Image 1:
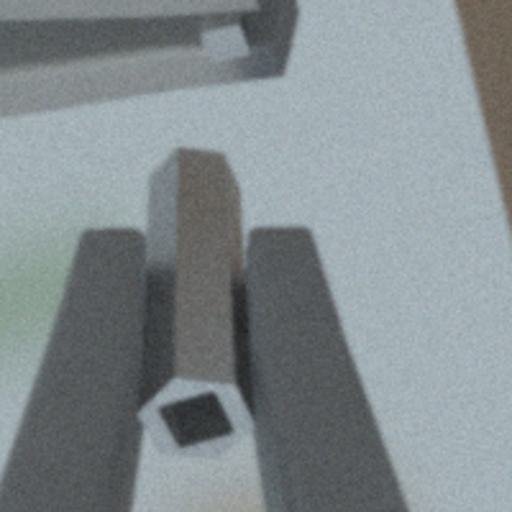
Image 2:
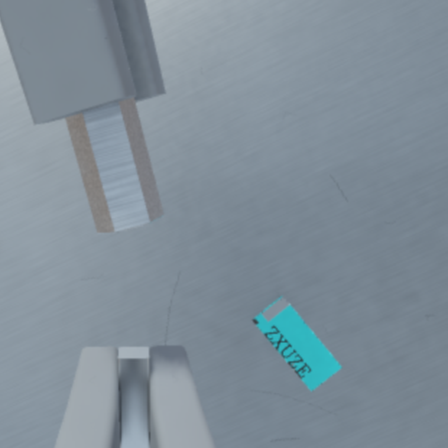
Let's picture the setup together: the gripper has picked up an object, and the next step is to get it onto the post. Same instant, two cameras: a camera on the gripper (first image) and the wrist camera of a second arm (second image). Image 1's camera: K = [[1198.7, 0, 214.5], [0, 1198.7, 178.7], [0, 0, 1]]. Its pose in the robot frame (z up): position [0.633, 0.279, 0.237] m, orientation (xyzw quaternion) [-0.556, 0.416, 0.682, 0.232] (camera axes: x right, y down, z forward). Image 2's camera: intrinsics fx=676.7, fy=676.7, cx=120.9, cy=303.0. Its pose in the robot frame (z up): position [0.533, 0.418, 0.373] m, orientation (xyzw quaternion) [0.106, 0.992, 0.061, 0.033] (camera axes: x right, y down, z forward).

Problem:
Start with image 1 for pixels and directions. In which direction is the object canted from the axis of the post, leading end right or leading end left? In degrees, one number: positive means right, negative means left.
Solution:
+0.2
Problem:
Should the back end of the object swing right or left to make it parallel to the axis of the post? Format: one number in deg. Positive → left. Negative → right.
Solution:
-0.2
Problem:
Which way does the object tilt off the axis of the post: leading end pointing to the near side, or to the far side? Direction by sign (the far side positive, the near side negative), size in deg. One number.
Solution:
+14.5
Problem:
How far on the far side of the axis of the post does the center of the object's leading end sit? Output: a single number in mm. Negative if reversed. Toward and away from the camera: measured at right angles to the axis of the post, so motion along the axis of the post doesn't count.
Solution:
+1
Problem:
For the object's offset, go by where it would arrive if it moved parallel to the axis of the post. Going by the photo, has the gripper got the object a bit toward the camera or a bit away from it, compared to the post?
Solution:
A bit away from the camera, 1 mm.
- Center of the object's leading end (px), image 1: [194, 182]
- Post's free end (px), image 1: [225, 44]
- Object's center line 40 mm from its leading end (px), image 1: [196, 374]
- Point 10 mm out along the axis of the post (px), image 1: [227, 88]
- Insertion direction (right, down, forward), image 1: [-0.03, -0.74, 0.68]
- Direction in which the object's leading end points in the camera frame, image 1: [-0.02, -0.54, 0.84]
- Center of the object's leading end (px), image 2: [131, 225]
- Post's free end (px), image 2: [133, 352]
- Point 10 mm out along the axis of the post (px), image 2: [132, 306]
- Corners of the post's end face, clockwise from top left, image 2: [118, 347], [148, 346], [149, 358], [118, 358]
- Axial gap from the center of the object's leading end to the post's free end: 28 mm
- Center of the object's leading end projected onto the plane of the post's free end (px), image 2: [133, 362]
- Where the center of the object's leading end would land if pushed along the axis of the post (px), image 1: [191, 51]
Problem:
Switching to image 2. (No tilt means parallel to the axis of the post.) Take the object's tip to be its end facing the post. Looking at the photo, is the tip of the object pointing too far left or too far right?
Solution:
It's pointing too far right.
